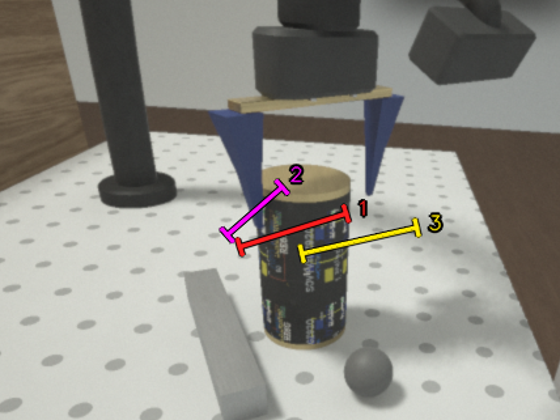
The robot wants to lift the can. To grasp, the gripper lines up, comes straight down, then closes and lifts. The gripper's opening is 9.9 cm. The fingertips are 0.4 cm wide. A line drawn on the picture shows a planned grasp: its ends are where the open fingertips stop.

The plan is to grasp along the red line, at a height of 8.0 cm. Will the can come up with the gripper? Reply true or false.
true
